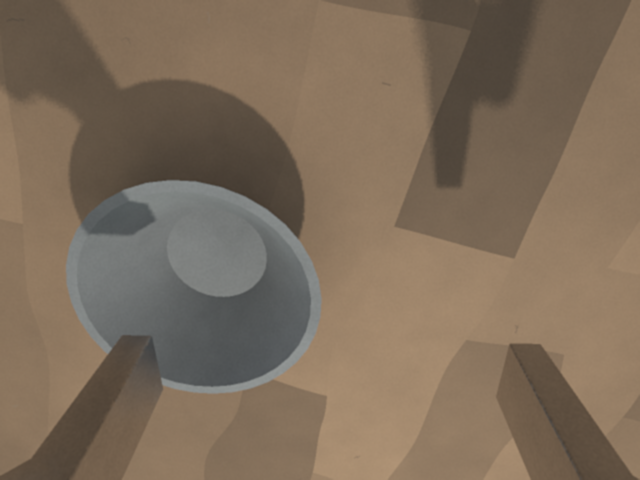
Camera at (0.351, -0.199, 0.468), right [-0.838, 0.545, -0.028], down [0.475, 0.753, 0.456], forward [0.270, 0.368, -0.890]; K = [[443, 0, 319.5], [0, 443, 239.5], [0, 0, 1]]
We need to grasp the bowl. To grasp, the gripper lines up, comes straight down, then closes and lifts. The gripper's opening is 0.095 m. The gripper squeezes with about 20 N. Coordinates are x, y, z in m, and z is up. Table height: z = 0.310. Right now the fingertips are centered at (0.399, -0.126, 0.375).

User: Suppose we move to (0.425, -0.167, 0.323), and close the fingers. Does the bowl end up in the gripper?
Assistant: Yes.
